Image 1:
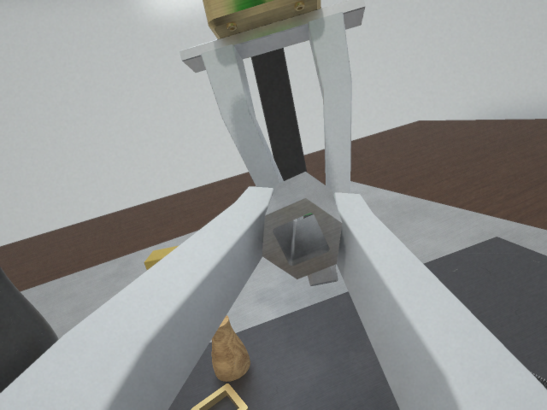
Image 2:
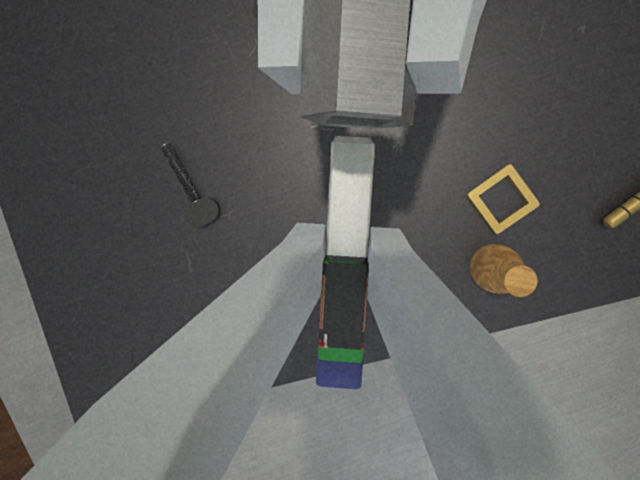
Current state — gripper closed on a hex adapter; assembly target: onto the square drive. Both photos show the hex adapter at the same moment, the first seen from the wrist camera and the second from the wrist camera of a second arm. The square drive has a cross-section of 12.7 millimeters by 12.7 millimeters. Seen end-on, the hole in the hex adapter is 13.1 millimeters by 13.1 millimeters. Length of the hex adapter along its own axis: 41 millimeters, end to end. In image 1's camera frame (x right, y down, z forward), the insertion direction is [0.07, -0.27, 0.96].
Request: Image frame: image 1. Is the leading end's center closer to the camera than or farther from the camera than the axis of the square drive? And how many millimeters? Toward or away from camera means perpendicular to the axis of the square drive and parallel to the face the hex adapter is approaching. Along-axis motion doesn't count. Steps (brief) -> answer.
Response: Image 1: leading end at [302, 202], square drive at [321, 273]
Image 2: leading end at [357, 121], square drive at [353, 138]
Let g be the gap along the axis, d the offset away from image 1's camera, and s the offset to the right in image 1
s ≈ -6.4 mm
In image 1 it looks -28.7 mm out along the axis: 0.46 g + 0.89 d + 0.04 s = -28.7
In image 2 it looks 3.6 mm out along the axis: 1.0 g - 0.09 d - 0.02 s = 3.6
Solving: g = 0.6 mm, d = -32.3 mm
=> Closer, 32.3 mm

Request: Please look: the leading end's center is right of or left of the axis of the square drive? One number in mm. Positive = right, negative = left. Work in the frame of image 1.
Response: -6.4

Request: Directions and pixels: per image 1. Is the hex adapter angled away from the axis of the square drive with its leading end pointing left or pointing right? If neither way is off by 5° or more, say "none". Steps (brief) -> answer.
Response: Leading end at [302, 202]
30 mm back along its center line: [301, 227]
If it were straight, that would be at [301, 227]
The difference has a component of 0.0 px left
At about 3.1 px/mm, that's 0.0 / 3.1 = 0.0 mm
Its rear end leans asin(0.0 / 30) = 0° that way
=> none

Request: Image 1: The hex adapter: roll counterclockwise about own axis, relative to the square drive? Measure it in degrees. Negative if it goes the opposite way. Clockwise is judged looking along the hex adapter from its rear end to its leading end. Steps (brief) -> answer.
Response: Across its leading end, its midline runs from [275, 213] to [329, 190]
Matched to the square drive, that would run from [273, 208] to [331, 195]
So it's rolled about 11° counterclockwise
=> +11

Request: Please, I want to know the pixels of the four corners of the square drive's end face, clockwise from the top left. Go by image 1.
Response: [306, 264], [330, 260], [335, 281], [312, 286]

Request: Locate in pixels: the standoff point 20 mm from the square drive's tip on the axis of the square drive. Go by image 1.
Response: [323, 298]

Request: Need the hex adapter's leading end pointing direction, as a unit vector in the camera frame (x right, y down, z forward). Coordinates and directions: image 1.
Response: [0.07, -0.27, 0.96]

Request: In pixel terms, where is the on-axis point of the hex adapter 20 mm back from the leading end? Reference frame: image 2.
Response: [363, 25]

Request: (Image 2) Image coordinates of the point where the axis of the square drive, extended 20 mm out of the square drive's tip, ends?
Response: [357, 69]

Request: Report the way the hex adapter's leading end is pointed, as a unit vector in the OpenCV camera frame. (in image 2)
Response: [-0.05, 0.99, 0.15]

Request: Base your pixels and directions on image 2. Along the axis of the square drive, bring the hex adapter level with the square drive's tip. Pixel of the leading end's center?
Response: [357, 124]

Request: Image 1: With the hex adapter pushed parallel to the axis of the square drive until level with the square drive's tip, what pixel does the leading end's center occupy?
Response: [302, 202]
